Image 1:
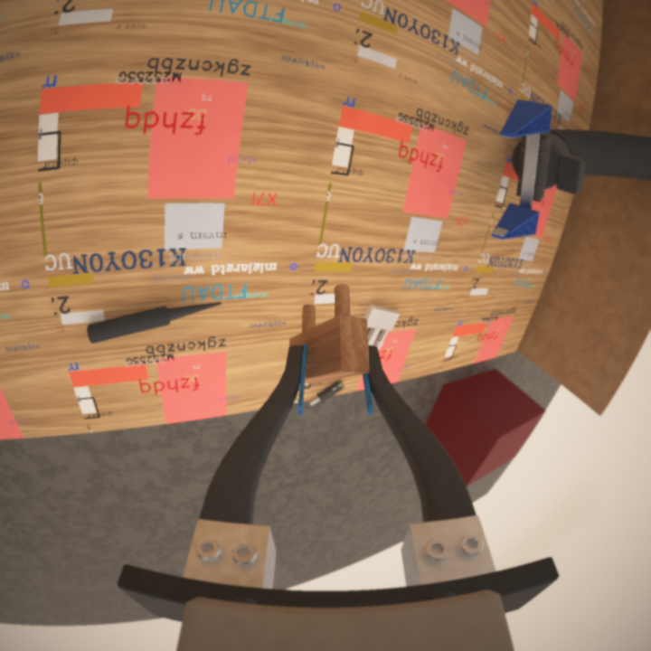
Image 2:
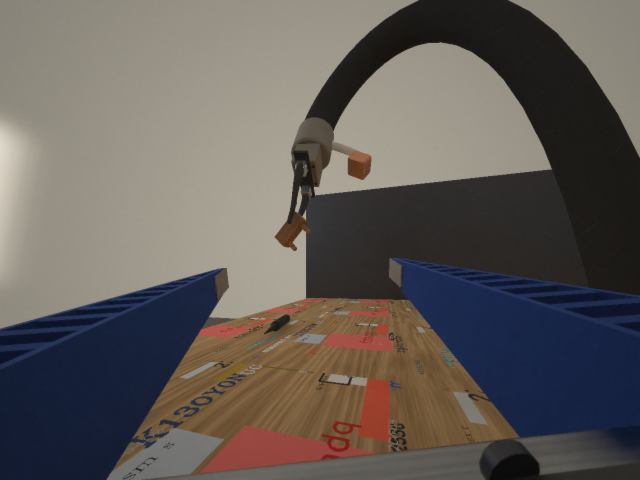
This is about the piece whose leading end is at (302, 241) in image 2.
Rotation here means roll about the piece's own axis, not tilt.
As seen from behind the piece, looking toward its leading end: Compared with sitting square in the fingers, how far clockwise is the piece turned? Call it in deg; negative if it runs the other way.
30
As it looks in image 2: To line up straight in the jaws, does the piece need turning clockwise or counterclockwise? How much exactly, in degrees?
Clockwise, 30°
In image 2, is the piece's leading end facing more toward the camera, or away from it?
Toward
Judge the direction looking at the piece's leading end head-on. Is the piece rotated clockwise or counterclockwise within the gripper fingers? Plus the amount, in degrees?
Counterclockwise, 30°
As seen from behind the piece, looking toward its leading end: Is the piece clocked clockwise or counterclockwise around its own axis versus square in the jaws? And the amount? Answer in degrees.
Clockwise, 30°
